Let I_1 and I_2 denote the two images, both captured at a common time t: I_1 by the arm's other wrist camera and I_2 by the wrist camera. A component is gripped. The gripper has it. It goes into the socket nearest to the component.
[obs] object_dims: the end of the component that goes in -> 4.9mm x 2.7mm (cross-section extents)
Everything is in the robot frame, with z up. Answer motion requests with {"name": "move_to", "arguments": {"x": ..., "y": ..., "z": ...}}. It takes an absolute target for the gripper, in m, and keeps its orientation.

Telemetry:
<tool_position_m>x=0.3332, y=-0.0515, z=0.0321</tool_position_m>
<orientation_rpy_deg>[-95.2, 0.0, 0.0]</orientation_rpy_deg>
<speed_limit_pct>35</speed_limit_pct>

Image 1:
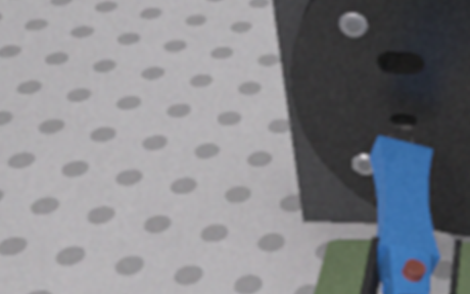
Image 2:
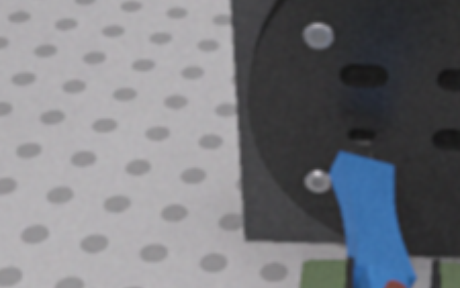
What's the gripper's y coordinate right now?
-0.0515 m
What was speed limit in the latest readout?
35%
